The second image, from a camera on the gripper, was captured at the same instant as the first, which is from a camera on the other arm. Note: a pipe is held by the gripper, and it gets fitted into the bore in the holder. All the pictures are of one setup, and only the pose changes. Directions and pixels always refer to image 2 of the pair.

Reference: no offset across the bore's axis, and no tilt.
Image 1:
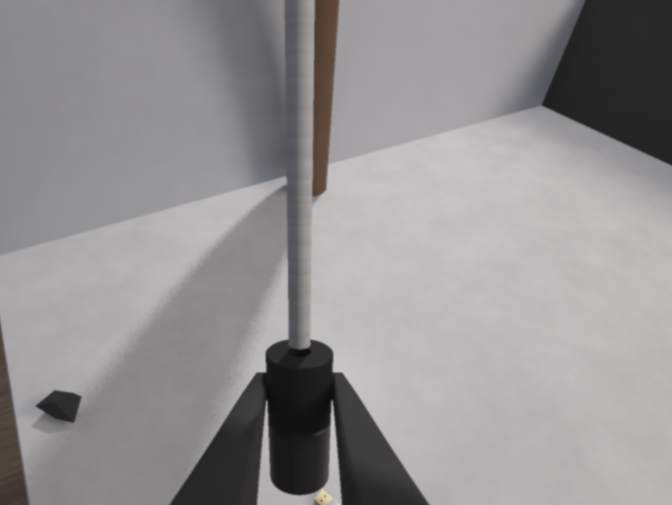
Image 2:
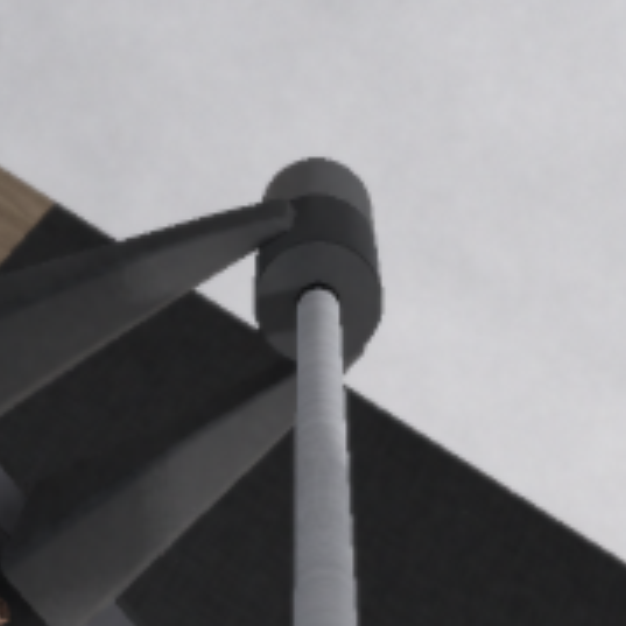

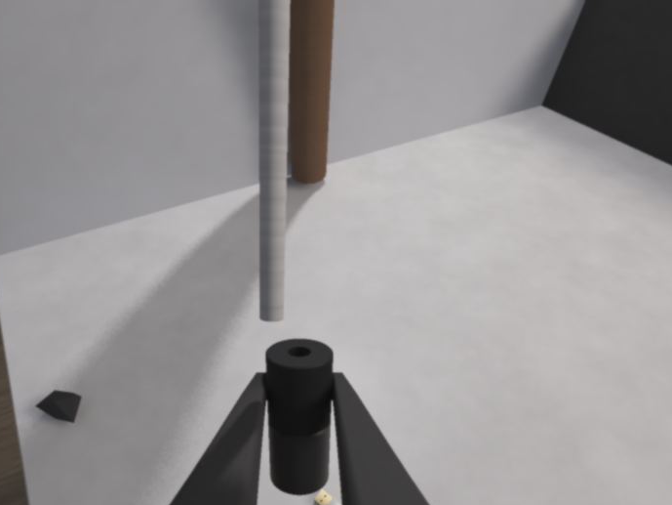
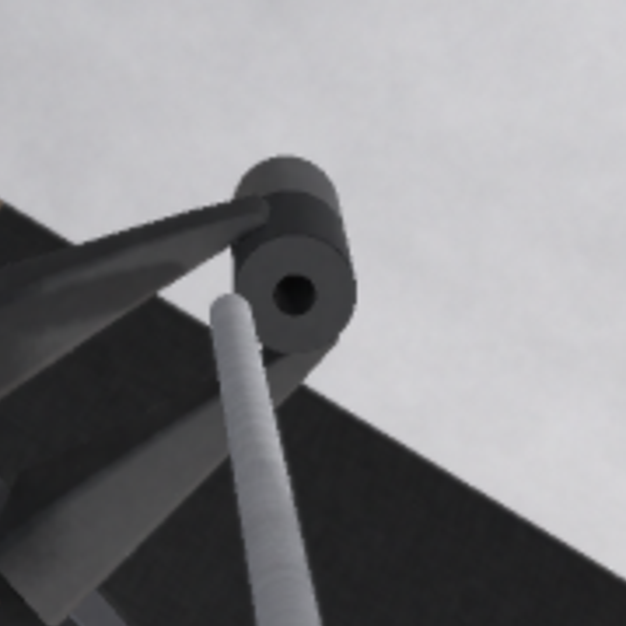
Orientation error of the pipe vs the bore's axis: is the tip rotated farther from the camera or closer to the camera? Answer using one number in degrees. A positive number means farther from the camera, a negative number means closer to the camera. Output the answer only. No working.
0

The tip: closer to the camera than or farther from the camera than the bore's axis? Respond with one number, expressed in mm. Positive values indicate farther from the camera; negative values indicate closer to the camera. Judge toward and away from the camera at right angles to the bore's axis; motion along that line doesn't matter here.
-2.4
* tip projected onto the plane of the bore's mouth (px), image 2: (229, 284)
